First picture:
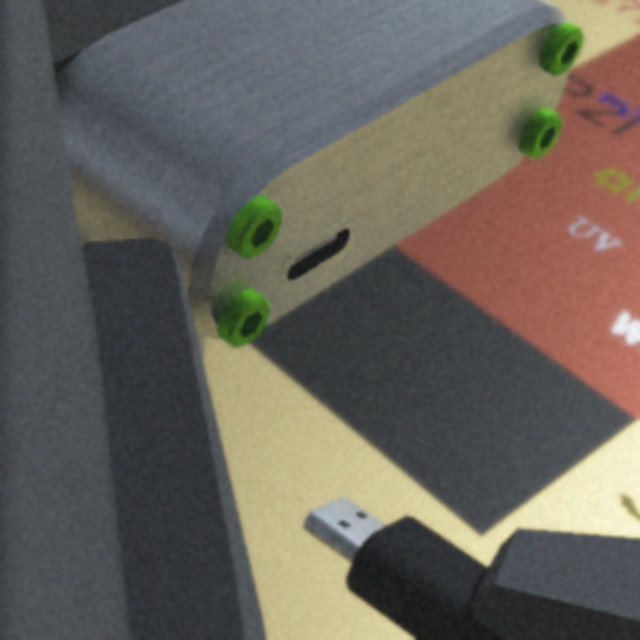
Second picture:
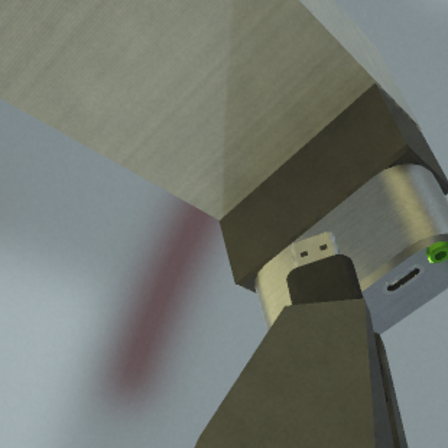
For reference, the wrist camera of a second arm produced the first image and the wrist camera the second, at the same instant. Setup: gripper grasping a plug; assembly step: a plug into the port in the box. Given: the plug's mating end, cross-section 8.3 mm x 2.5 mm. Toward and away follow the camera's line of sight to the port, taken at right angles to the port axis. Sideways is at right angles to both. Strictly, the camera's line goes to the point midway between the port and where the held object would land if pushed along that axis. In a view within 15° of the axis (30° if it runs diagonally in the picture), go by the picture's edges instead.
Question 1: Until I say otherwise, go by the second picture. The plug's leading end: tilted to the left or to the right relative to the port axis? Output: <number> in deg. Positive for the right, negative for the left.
4

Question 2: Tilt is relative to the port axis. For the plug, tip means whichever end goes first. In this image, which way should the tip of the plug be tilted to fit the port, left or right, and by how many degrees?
Left, 4 degrees

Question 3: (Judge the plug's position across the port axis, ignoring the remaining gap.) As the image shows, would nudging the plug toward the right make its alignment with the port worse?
No

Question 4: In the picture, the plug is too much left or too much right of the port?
Too much left

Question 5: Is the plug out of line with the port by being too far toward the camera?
Yes

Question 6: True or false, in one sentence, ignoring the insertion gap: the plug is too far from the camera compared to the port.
False, it is not too far from the camera.

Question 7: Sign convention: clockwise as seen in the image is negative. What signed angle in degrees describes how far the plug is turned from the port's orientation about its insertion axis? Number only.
-24

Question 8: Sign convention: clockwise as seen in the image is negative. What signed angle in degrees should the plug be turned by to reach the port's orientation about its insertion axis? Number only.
24
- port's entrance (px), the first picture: x=318, y=254
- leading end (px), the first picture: x=323, y=511
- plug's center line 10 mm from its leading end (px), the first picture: x=401, y=566
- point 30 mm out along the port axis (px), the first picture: x=587, y=440
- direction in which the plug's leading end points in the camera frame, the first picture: [-0.72, -0.42, 0.55]
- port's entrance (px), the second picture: x=403, y=279
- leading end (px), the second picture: x=312, y=240
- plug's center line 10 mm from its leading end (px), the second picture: x=323, y=284
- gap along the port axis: 5.0 mm
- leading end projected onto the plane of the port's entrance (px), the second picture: x=305, y=220
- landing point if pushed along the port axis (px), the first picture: x=288, y=483
